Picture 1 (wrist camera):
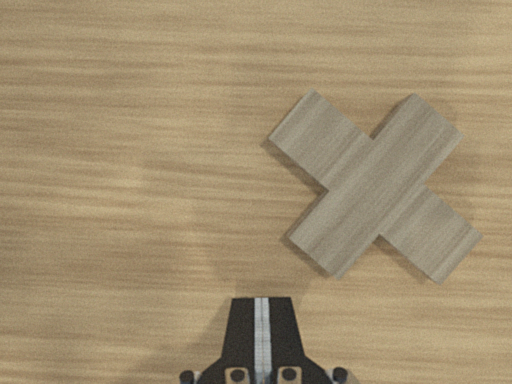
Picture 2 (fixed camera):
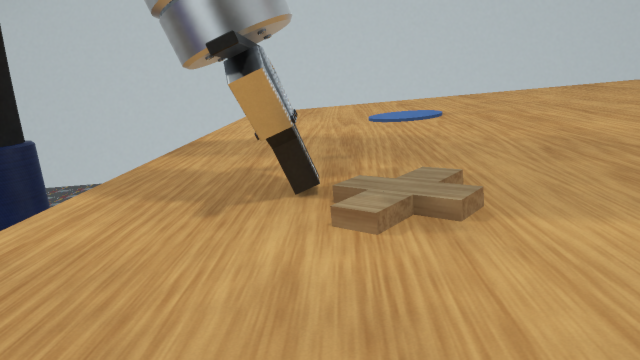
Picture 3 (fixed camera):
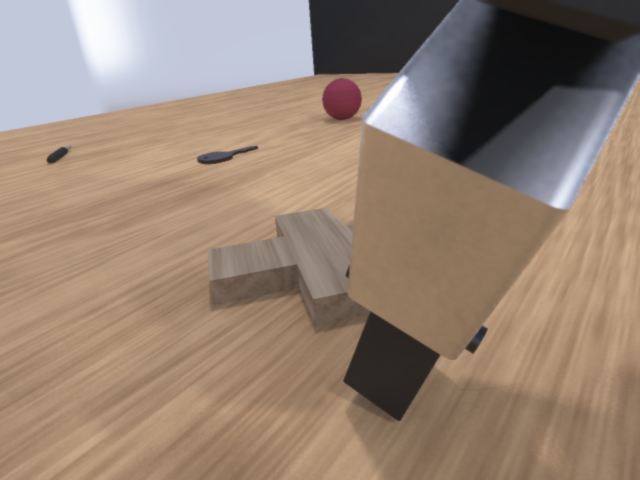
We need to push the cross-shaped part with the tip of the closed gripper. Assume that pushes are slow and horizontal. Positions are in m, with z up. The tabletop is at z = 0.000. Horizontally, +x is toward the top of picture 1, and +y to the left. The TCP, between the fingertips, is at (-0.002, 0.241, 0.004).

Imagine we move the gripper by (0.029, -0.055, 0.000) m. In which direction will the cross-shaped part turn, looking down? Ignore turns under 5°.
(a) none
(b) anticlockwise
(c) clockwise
b
